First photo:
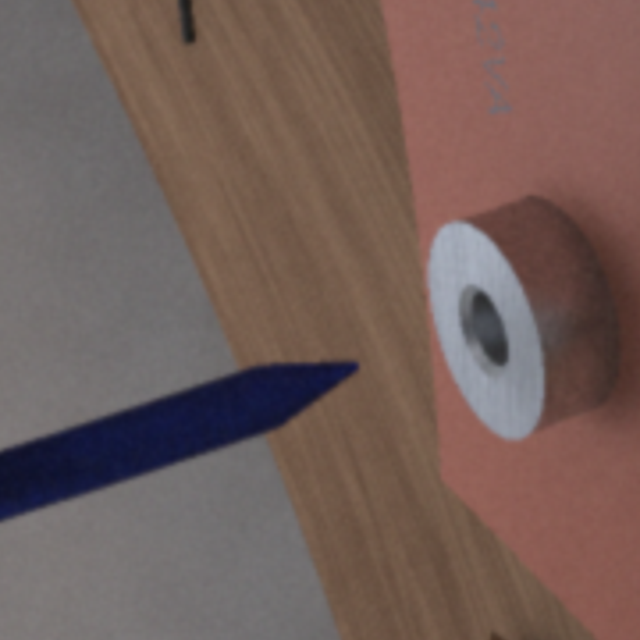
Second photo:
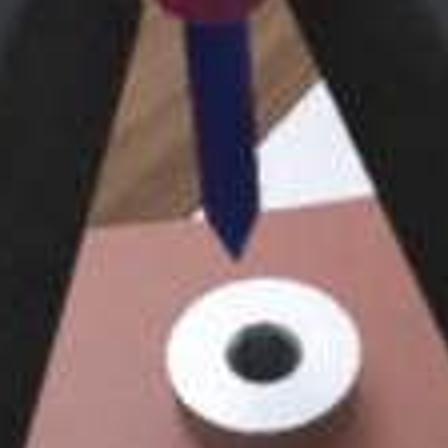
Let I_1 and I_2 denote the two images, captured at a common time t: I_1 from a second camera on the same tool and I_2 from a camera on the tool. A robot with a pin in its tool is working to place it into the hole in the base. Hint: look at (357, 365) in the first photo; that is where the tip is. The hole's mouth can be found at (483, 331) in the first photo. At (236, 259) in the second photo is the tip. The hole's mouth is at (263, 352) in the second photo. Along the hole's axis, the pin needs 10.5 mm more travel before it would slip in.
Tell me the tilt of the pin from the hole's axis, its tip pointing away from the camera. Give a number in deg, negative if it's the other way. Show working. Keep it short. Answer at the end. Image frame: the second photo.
If it were straight, the pin would be seen about 38° from end-on
It's seen about 38° from end-on
Its back end leans 38 - 38 = 0°
Answer: 0
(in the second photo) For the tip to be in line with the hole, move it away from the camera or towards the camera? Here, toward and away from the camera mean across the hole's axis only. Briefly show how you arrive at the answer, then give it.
The second photo: tip at (236, 259), hole at (263, 352)
The first photo: tip at (357, 365), hole at (483, 331)
Let g be the gap along the axis, d the offset away from the second photo's camera, and s the offset to the right in the second photo
s ≈ -2.0 mm
In the second photo it looks 9.7 mm out along the axis: 0.56 g + 0.83 d + 0.01 s = 9.7
In the first photo it looks 11.6 mm out along the axis: 0.9 g + 0.36 d - 0.25 s = 11.6
Solving: g = 10.5 mm, d = 4.6 mm
Answer: Towards
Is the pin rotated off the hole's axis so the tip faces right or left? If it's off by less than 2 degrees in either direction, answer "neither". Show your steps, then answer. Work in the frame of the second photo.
Tip at (236, 259)
30 mm back along its center line: (218, 47)
If it were straight, that would be at (218, 47)
The difference has a component of 0.0 px right
At about 11.71 px/mm, that's 0.0 / 11.71 = 0.0 mm
Its back end leans asin(0.0 / 30) = 0° that way
Answer: neither
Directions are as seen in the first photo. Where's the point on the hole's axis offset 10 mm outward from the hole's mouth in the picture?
(385, 367)
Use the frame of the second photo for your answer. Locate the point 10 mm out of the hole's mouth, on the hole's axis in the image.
(260, 297)
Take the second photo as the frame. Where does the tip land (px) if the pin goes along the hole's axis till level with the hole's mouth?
(241, 318)
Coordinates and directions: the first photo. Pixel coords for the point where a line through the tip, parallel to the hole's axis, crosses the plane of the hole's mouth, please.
(457, 329)
